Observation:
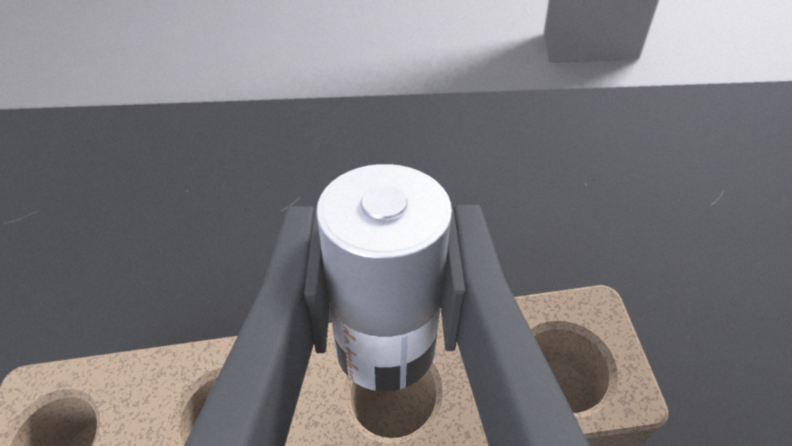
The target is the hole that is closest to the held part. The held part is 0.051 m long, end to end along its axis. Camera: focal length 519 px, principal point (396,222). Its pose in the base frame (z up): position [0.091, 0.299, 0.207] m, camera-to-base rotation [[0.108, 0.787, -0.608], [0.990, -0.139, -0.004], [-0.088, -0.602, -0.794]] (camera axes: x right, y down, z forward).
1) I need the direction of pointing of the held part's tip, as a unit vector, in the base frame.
[0.12, -0.11, -0.99]

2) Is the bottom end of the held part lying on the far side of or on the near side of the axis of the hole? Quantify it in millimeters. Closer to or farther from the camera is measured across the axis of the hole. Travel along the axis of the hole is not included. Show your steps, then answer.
Tip at (385,345), hole at (392,390)
Gap along the axis ≈ 31.9 mm
Pushed straight in, it lands at (396,388)
Its miss has a component of 1.3 px to the far side
Scale that way ≈ 3.18 px/mm
Offset = 1.3 / 3.18 = 0.4 mm
Answer: Far side, 0.4 mm

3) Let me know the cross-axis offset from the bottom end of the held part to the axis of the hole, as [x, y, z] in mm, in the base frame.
[0.6, -1.2, 0.0]

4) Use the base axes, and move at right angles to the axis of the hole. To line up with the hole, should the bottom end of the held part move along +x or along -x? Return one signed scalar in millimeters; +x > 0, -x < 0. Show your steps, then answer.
Move right ≈ -1.3 mm, along [-0.14, 0.99, 0.00]
Move to the far side ≈ -0.4 mm, along [-0.99, -0.14, 0.00]
x: -1.3 × -0.14 + -0.4 × -0.99 = 0.6 mm
Answer: 0.6

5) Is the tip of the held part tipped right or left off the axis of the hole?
Left

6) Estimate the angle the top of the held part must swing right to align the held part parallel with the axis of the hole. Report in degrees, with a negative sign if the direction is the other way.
-7

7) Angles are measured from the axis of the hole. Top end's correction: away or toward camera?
toward

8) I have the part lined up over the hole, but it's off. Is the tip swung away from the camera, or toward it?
Toward the camera.
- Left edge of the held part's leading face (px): (336,355)
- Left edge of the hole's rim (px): (350,402)
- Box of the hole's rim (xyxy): [349, 349, 436, 436]
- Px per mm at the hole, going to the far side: 3.2
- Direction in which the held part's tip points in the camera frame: [-0.01, 0.71, 0.71]
